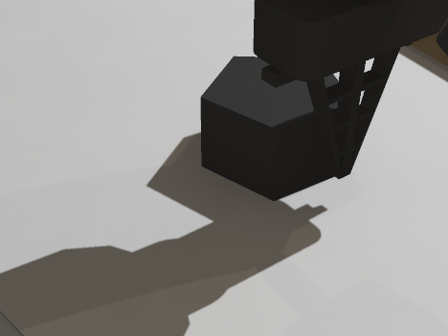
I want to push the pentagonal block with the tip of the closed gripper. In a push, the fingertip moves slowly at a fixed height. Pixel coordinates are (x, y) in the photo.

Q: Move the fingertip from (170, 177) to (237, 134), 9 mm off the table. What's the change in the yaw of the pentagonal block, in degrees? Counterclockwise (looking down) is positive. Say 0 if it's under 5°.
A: -32
